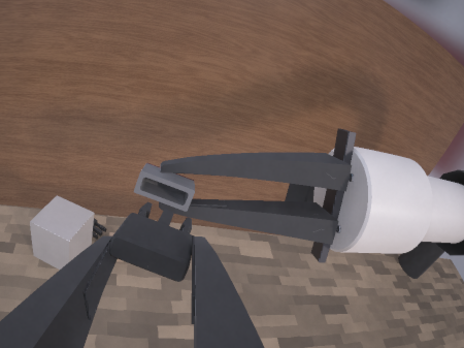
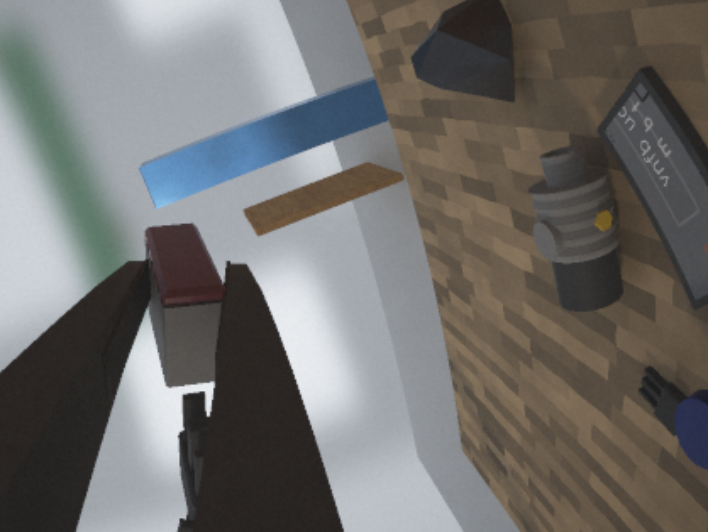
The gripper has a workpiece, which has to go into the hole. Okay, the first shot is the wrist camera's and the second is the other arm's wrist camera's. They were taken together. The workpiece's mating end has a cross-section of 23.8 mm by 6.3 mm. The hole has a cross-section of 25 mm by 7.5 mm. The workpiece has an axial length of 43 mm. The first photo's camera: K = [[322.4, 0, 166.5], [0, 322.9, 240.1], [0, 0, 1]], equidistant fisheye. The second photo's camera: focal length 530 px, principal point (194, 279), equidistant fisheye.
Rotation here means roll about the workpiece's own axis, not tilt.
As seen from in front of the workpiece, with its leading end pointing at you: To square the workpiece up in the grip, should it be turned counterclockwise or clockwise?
clockwise

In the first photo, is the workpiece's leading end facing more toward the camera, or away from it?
away

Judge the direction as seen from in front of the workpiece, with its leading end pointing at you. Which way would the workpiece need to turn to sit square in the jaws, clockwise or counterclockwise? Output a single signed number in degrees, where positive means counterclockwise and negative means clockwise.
-20

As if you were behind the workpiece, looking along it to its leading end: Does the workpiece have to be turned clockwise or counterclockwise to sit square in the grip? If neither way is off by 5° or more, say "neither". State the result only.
counterclockwise
